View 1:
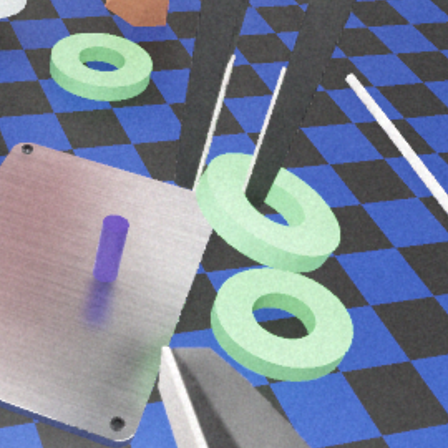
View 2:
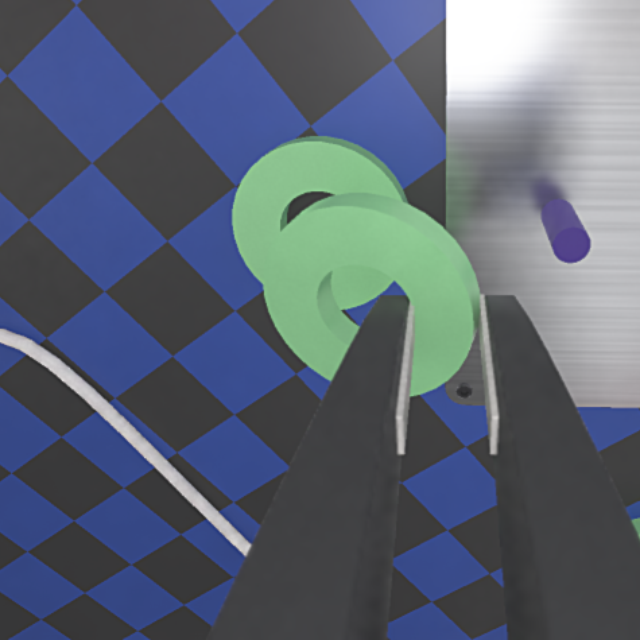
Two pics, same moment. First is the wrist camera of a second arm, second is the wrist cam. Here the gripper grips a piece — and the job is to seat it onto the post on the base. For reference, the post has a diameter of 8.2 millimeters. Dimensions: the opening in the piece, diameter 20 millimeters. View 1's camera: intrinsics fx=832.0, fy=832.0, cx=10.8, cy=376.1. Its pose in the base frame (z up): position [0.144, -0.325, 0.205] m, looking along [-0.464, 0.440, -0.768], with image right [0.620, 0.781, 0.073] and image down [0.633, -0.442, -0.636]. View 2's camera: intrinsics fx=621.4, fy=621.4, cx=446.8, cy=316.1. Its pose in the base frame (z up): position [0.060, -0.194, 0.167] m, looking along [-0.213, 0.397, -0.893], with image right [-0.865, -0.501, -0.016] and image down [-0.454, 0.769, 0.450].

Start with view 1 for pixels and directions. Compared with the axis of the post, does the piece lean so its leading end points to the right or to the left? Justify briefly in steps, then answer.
Leading end at (261, 219)
10 mm back along its center line: (280, 193)
If it were straight, that would be at (272, 192)
The difference has a component of 9.0 px to the right
At about 3.63 px/mm, that's 9.0 / 3.63 = 2.5 mm
Its tail end leans asin(2.5 / 10) = 14° that way, so its leading end points to the left
Final answer: left
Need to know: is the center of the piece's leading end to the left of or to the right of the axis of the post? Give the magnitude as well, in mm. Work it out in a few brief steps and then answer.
Leading end at (261, 219), post at (116, 223)
Gap along the axis ≈ 12.0 mm
Pushed straight on, it lands at (249, 250)
Its miss has a component of 135.5 px to the right
Scale that way ≈ 3.32 px/mm
Offset = 135.5 / 3.32 = 40.8 mm
Final answer: right, 40.8 mm
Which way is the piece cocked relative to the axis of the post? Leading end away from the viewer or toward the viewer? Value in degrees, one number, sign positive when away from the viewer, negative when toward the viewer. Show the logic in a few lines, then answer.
Leading end at (261, 219)
10 mm back along its center line: (280, 193)
If it were straight, that would be at (272, 192)
The difference has a component of 2.0 px away from the viewer
At about 2.09 px/mm, that's 2.0 / 2.09 = 1.0 mm
Its tail end leans asin(1.0 / 10) = 6° that way, so its leading end points toward the viewer
Final answer: -6
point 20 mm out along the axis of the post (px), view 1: (127, 169)
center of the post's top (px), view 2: (571, 245)
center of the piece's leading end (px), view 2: (377, 293)
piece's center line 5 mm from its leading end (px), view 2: (368, 306)
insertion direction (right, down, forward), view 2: [0.02, -0.45, 0.89]
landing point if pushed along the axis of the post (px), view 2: (383, 270)
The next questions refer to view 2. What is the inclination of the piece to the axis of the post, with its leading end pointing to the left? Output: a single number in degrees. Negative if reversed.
-15
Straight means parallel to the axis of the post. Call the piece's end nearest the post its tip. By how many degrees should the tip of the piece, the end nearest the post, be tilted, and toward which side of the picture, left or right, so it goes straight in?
15° to the left
